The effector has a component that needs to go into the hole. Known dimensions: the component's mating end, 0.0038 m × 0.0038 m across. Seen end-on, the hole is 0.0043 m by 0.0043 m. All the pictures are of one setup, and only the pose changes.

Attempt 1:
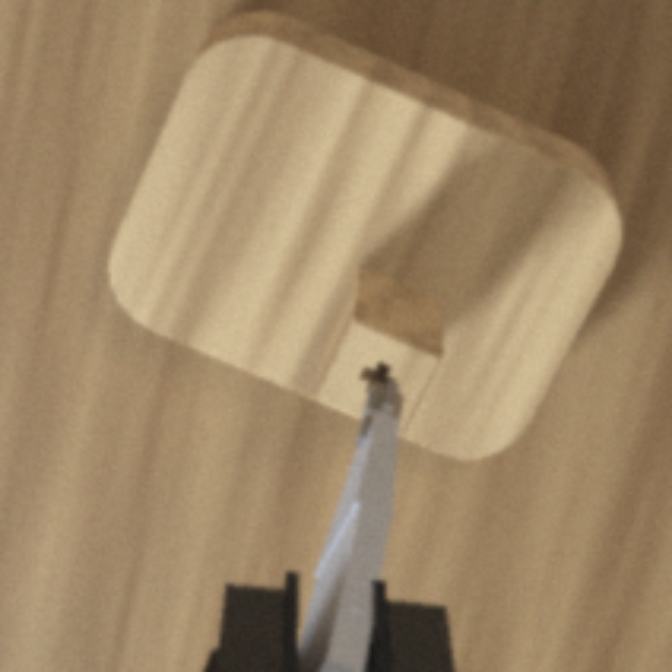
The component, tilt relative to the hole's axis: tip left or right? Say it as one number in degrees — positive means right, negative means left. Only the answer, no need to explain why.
4
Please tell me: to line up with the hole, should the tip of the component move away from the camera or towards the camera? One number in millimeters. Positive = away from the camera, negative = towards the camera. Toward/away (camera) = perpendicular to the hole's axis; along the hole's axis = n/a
3
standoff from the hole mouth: 10 mm

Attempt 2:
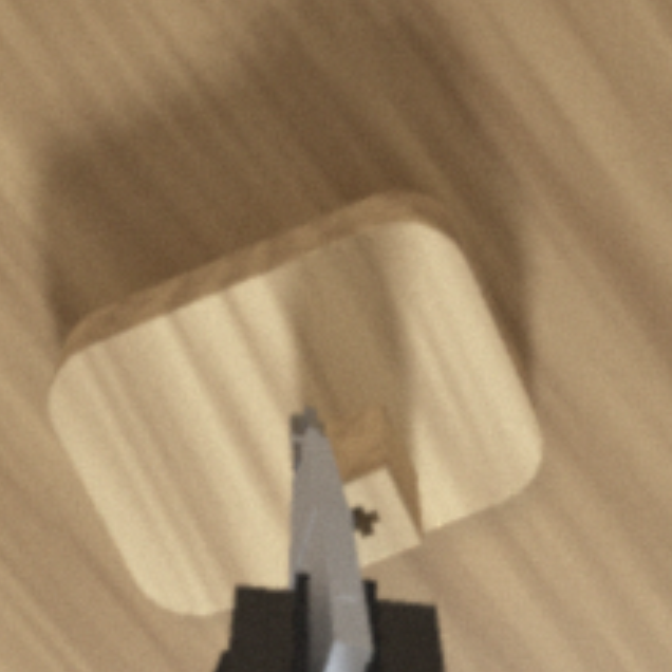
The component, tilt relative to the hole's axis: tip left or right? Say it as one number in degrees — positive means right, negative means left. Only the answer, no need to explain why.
-3
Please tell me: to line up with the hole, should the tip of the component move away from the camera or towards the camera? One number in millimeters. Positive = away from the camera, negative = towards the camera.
19
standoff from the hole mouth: 11 mm

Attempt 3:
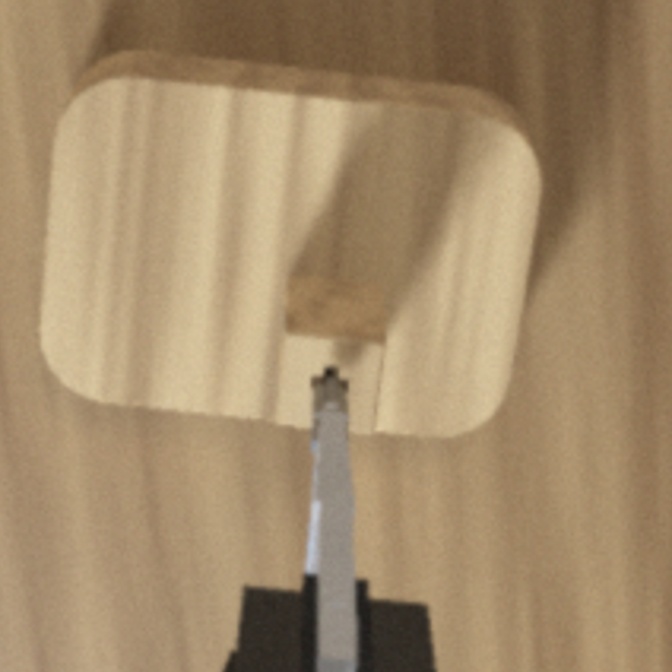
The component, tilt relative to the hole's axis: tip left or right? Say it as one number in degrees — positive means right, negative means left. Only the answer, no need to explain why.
0
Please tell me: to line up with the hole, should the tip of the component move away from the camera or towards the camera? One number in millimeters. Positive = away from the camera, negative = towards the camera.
0
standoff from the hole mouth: 2 mm

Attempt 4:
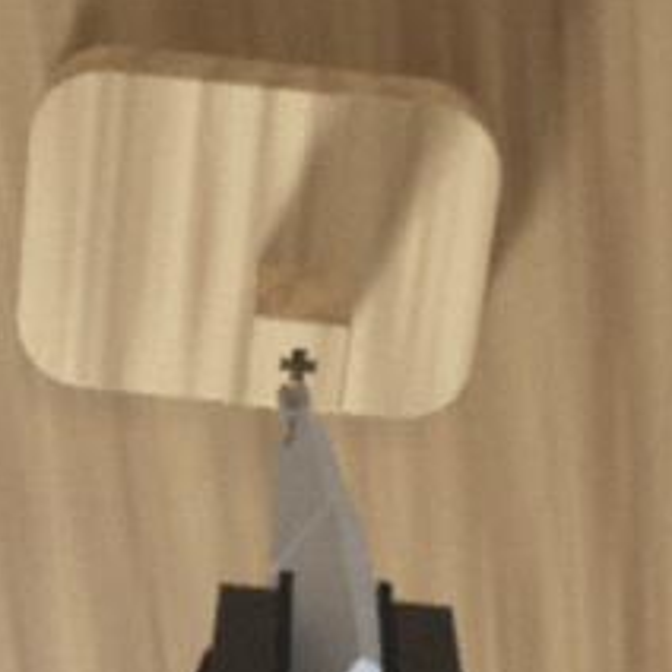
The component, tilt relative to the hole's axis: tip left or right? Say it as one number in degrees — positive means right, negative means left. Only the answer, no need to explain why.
-3
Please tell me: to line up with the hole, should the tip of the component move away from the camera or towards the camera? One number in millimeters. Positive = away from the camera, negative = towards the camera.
1
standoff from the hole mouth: 9 mm

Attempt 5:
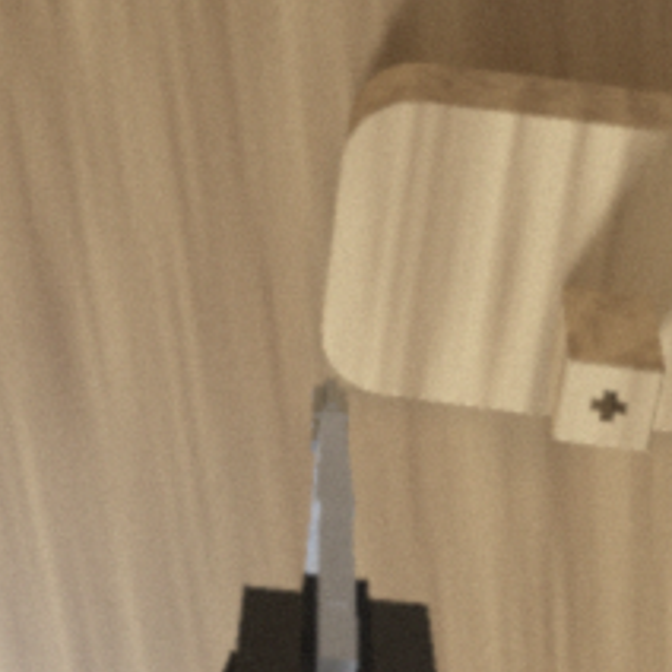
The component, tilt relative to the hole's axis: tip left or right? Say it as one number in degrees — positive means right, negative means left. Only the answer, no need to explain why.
-4
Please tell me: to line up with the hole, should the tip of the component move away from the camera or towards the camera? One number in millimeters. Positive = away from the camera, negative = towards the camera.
9
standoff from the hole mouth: 12 mm

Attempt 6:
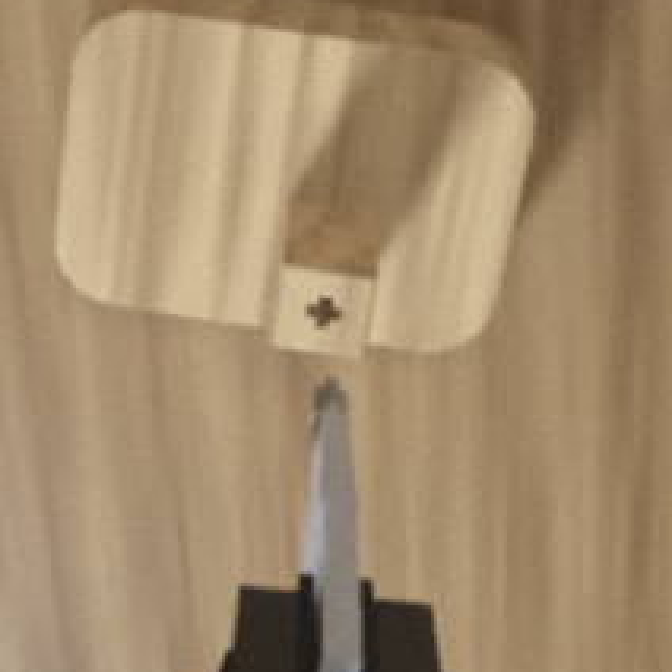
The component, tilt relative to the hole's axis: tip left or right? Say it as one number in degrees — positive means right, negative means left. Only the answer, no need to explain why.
-1
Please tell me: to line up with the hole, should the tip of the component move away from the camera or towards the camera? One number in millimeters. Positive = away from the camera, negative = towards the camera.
0
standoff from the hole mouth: 17 mm

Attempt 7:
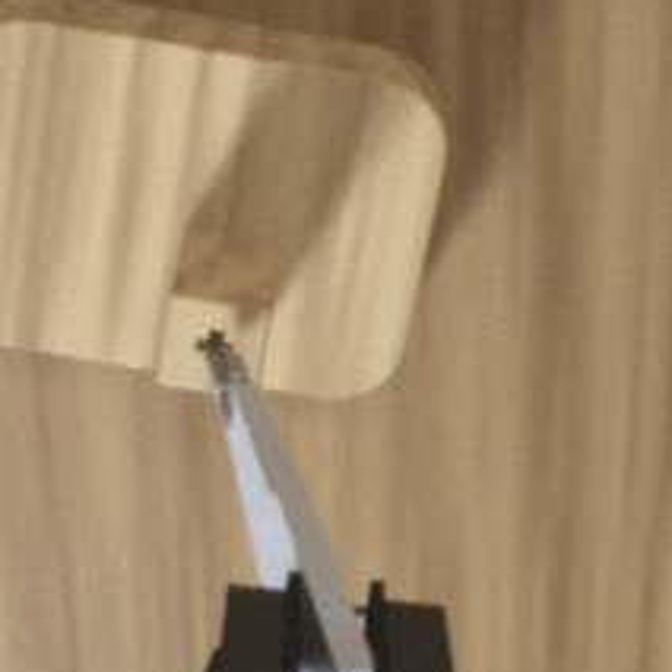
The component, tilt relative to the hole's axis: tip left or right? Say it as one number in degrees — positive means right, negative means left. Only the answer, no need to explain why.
-13
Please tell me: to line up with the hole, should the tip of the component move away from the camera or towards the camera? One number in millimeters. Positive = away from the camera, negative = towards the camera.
0
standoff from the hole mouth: 2 mm

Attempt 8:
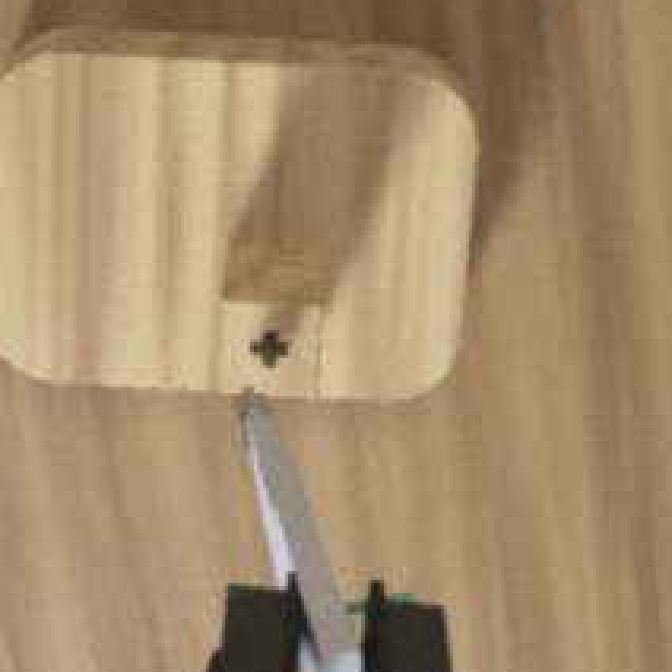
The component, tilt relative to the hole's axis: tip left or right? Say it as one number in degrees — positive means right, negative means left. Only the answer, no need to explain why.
-10
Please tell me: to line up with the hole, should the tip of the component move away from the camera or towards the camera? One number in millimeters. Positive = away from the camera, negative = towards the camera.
-5
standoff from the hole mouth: 2 mm
